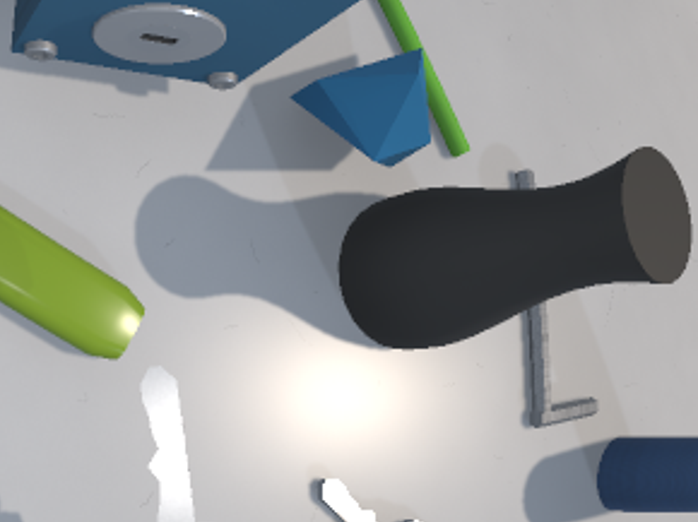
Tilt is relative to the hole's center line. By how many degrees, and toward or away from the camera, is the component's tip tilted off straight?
7 degrees, away from the camera.
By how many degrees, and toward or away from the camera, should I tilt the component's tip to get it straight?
7 degrees, toward the camera.
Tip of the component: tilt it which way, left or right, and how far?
7° to the right
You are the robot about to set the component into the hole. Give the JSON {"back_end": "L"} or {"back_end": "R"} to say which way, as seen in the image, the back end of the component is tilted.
{"back_end": "R"}
